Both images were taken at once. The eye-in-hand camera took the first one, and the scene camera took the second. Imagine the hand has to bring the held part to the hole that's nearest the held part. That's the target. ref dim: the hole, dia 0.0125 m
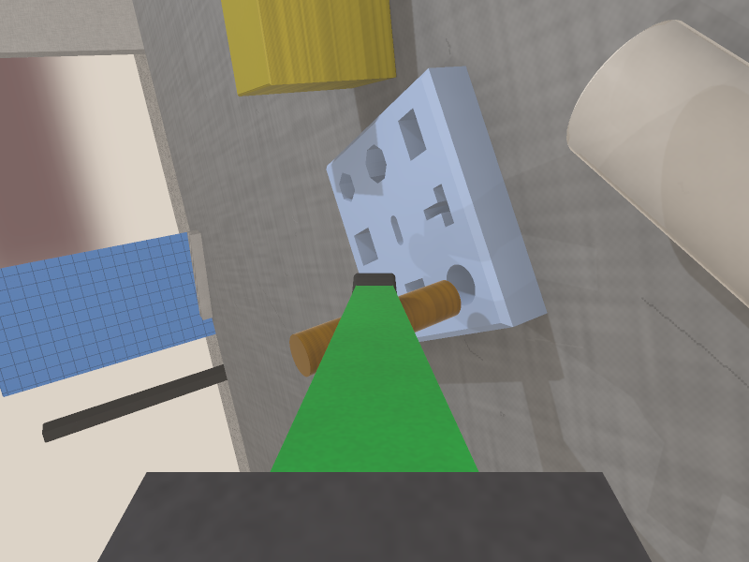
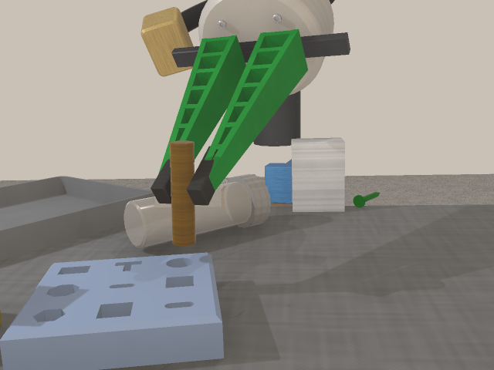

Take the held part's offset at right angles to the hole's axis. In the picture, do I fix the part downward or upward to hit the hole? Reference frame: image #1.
Fix it upward in the picture.

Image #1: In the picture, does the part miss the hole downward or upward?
It misses downward in the picture.

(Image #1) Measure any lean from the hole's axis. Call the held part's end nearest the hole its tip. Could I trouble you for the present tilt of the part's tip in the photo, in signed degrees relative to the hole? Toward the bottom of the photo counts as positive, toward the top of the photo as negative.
-2°

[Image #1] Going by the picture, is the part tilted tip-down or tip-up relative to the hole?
tip-up

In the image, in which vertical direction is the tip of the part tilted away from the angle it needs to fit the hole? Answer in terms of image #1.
Up

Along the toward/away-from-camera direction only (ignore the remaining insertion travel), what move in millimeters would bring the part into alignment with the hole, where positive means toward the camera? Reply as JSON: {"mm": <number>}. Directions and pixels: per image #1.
{"mm": -3.5}

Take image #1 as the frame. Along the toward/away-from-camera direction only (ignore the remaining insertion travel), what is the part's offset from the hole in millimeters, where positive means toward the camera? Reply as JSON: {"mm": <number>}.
{"mm": 3.5}

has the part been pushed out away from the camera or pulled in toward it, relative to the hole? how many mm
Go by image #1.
pulled in toward the camera, 3.5 mm
